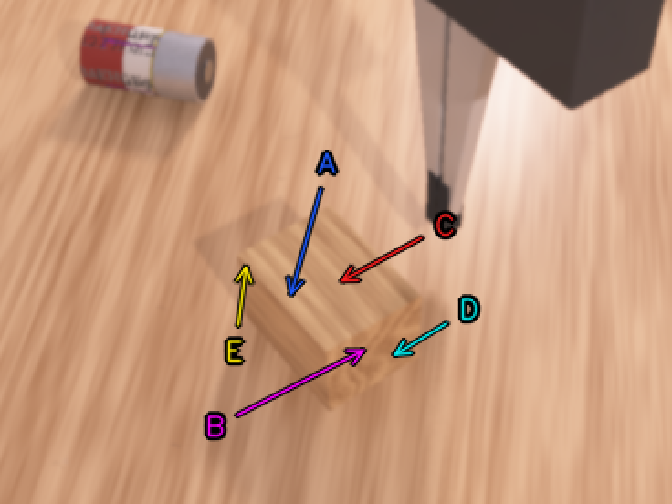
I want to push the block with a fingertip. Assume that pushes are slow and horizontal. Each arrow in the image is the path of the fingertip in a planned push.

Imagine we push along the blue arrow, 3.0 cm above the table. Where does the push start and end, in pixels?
From (320, 188) to (291, 293)

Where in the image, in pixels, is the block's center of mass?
(329, 306)

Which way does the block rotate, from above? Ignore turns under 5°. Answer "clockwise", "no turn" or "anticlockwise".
anticlockwise
